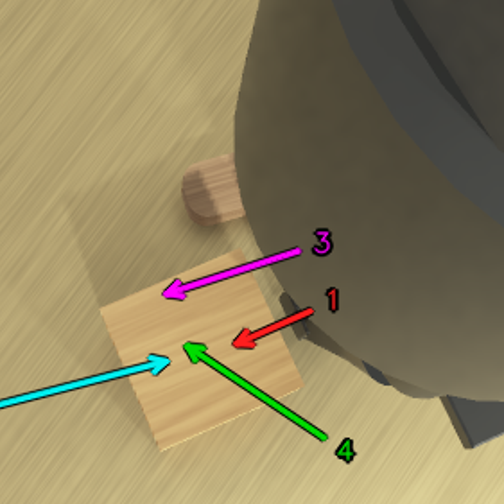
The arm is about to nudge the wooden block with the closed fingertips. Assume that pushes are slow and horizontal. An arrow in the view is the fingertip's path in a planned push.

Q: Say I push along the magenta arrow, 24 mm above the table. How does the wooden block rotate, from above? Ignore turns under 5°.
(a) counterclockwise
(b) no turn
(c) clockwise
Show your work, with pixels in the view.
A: The push goes from [298, 251] to [166, 293].
In the view, it goes mostly left.
The center of mass is at [197, 355].
The push's line passes above the center of mass.
Pushing left, above the center of mass, turns it counterclockwise.
Answer: a
